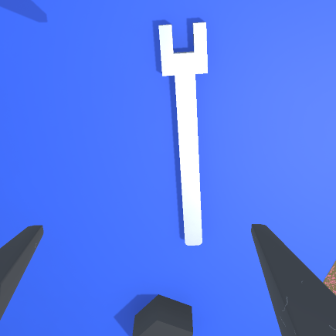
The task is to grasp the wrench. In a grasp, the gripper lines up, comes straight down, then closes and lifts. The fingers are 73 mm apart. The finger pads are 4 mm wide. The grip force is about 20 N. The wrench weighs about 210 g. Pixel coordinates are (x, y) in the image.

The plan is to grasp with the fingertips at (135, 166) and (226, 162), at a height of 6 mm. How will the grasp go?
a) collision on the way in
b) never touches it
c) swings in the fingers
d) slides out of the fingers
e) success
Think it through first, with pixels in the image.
Way in: clear.
The fingers overlap it by 3 mm from their tips.
Width at the pads: 14 mm
Once gripped, the pads press on it head-on.
Weight: about 210 g
Center of mass: (188, 135), 24 mm horizontally from the middle of where it's gripped
The pads can hold that.
Answer: e
